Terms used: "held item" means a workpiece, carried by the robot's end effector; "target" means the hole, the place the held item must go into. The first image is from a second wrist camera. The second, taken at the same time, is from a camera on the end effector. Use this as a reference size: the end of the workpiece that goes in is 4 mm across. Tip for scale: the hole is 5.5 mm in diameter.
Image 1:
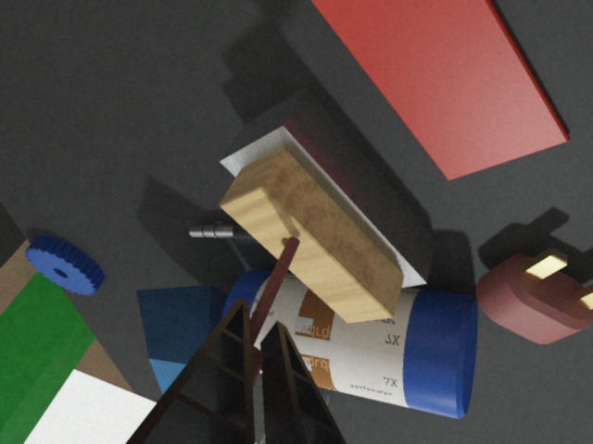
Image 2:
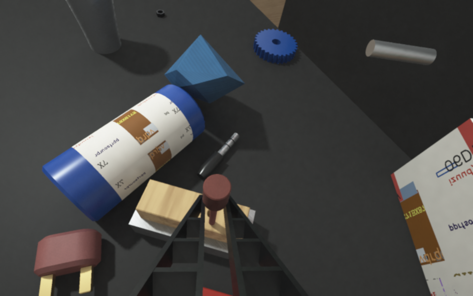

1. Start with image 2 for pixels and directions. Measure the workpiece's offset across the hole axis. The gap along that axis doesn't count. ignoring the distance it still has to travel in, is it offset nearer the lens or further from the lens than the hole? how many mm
nearer the lens, 6.2 mm
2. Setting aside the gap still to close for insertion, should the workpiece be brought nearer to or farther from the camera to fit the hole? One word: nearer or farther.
farther
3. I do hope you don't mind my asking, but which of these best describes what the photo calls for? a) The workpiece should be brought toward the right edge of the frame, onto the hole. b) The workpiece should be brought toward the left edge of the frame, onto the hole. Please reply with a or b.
b
